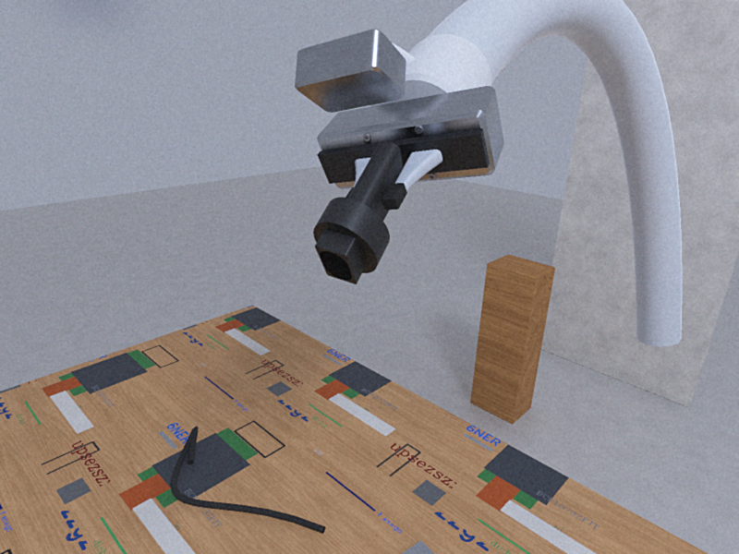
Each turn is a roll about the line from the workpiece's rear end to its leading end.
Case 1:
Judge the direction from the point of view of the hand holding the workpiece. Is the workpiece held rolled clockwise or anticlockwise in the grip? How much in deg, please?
anticlockwise, 16°
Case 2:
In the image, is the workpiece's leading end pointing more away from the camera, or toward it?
toward
